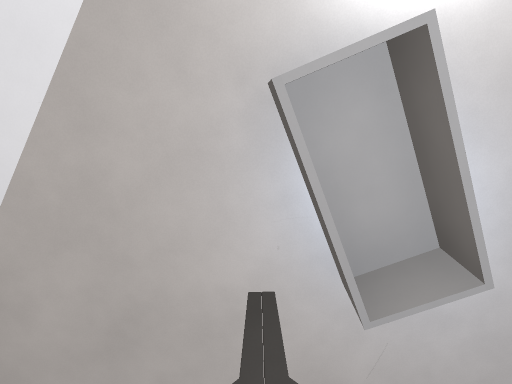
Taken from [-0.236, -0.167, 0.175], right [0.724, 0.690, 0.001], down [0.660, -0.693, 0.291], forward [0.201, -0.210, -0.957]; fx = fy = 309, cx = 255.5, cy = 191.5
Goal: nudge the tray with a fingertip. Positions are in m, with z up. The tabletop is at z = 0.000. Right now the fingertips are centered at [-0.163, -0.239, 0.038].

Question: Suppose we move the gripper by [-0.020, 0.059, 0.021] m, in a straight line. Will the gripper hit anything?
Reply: No

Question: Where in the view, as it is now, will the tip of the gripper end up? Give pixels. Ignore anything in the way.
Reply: [328, 216]

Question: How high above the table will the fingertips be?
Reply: 0.059 m

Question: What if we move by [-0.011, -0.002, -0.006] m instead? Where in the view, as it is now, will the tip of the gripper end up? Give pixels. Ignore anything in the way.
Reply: [245, 286]

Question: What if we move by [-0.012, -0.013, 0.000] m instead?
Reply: [228, 304]

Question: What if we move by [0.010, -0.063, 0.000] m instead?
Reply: [197, 381]
